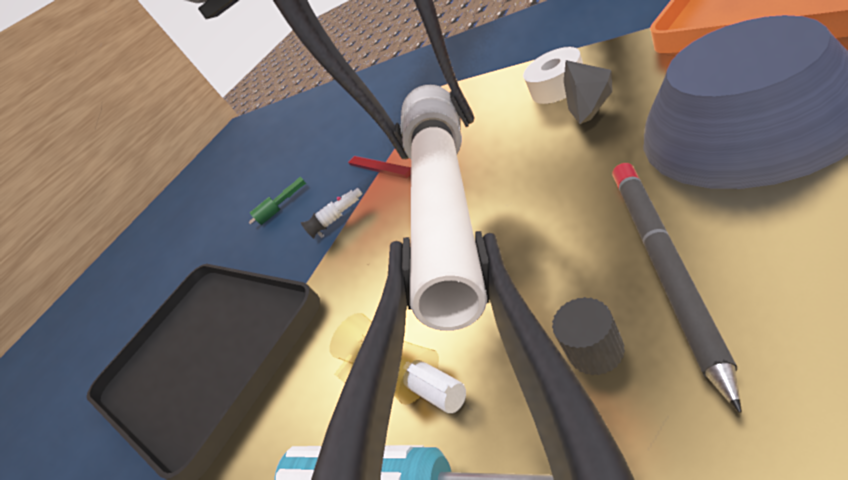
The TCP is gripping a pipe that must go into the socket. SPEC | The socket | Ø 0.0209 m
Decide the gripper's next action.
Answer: It's lined up and straight, so guide it straight in.
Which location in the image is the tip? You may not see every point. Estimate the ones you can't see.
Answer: (433, 148)
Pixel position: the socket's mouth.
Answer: (432, 140)
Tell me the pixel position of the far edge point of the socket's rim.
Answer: (434, 160)
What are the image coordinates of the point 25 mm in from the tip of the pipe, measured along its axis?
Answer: (435, 169)
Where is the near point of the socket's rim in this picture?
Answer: (430, 120)
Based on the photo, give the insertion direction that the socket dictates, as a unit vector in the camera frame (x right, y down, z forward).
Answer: [-0.02, -0.53, 0.85]
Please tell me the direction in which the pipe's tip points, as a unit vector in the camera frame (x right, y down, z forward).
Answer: [-0.02, -0.53, 0.85]
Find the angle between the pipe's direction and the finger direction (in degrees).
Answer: 0°
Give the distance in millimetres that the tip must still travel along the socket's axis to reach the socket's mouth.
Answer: 10.1 mm
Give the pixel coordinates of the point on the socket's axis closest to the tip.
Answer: (433, 148)
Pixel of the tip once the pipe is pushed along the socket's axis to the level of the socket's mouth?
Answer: (432, 140)
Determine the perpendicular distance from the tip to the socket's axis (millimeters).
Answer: 0.0 mm
